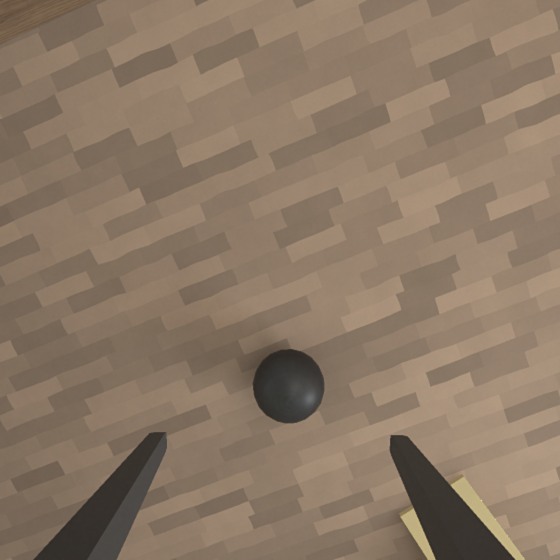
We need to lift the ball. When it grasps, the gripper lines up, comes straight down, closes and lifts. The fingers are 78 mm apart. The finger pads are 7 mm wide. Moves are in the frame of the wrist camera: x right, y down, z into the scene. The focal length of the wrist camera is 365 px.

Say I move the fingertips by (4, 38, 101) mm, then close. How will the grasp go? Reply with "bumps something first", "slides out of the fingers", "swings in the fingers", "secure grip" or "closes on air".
closes on air

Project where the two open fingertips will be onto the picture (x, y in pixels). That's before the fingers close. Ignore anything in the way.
(222, 430) and (347, 431)

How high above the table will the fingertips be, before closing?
26 mm

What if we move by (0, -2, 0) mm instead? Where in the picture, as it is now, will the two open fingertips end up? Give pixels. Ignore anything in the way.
(166, 433) and (389, 436)

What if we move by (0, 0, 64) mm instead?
(204, 386) and (353, 388)

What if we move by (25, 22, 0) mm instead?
(237, 502) and (460, 504)

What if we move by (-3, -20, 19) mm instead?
(174, 370) and (368, 372)

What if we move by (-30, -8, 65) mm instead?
(147, 370) and (295, 372)

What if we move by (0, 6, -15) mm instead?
(151, 479) and (405, 482)

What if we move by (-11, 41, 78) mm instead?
(190, 452) and (329, 453)

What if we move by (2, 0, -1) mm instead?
(172, 439) and (397, 442)
